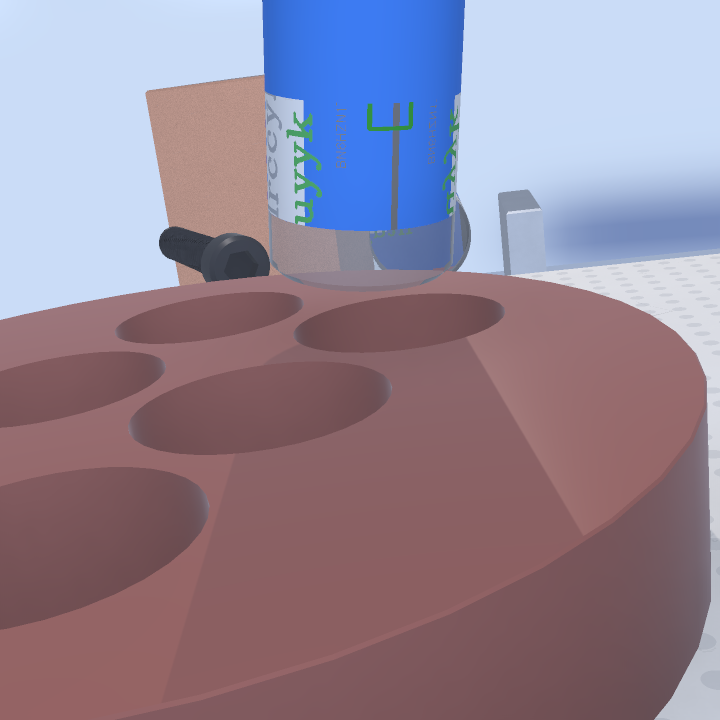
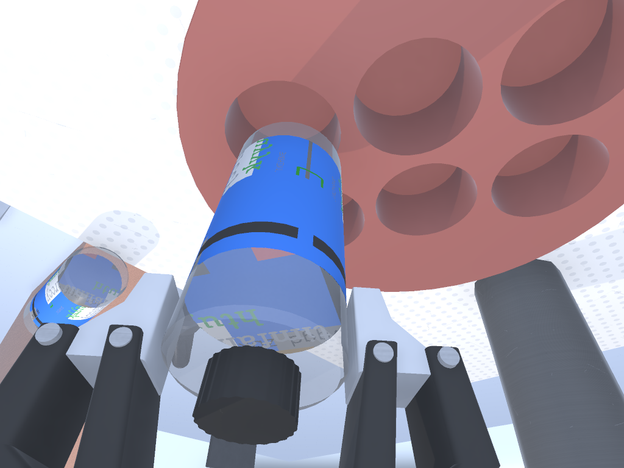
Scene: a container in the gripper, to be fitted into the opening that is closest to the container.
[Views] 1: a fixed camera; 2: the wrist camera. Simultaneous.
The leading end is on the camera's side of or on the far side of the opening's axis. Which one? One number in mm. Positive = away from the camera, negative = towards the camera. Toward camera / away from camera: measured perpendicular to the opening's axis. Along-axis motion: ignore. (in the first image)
2.6
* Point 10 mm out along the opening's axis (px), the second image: [281, 149]
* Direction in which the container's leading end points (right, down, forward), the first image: [-0.01, 0.92, 0.38]
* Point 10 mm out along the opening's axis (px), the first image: [394, 282]
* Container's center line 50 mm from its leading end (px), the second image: [277, 238]
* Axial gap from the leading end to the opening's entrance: 15.0 mm
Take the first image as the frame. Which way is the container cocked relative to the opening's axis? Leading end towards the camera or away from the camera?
Away
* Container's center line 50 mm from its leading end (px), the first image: [363, 62]
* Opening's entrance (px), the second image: [283, 136]
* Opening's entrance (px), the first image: [398, 320]
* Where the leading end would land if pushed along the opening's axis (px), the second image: [291, 149]
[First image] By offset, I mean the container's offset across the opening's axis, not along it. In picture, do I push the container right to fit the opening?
Yes
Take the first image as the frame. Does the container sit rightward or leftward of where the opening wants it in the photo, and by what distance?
Leftward, 7.8 mm
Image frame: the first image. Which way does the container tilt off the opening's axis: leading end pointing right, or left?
Left
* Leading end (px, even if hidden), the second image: [290, 169]
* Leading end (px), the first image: [361, 265]
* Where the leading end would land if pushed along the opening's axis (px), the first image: [368, 321]
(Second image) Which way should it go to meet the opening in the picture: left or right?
Left
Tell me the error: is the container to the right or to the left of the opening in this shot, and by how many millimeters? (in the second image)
To the right, 4.8 millimeters
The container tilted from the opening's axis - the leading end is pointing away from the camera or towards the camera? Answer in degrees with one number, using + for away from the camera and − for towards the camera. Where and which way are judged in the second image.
9
